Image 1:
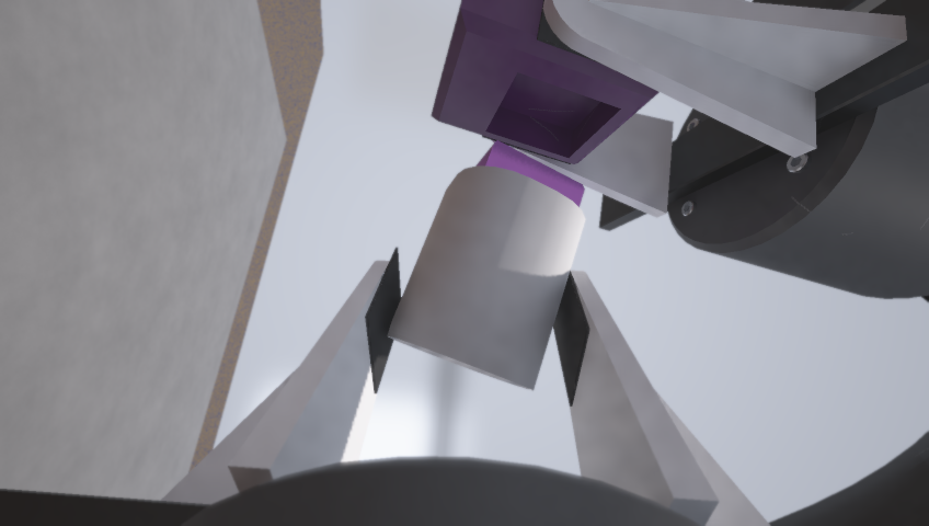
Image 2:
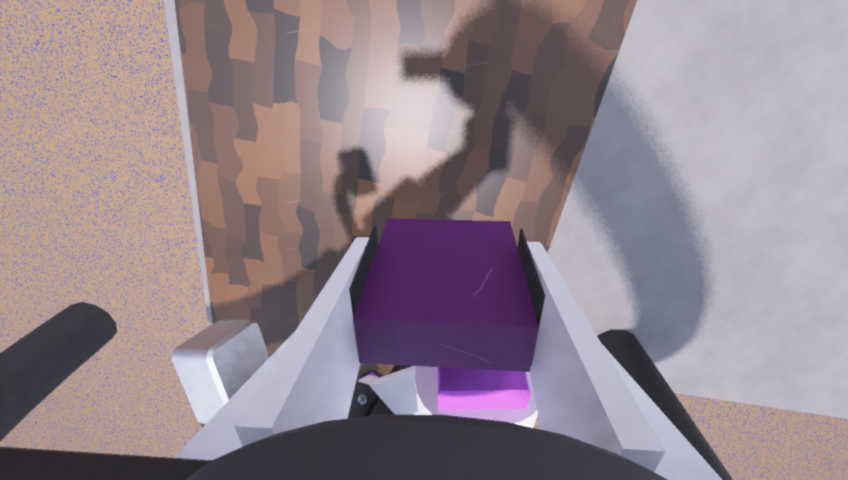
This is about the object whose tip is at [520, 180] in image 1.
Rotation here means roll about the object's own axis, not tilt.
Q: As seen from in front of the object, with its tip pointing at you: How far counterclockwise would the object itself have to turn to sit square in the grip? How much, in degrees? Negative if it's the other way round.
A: -19
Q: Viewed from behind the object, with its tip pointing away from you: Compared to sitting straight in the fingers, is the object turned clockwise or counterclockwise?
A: clockwise
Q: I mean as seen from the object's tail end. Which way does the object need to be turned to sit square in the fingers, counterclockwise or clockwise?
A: counterclockwise
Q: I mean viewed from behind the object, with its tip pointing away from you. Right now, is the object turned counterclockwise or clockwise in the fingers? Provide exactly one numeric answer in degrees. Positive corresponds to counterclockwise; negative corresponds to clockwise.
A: -19
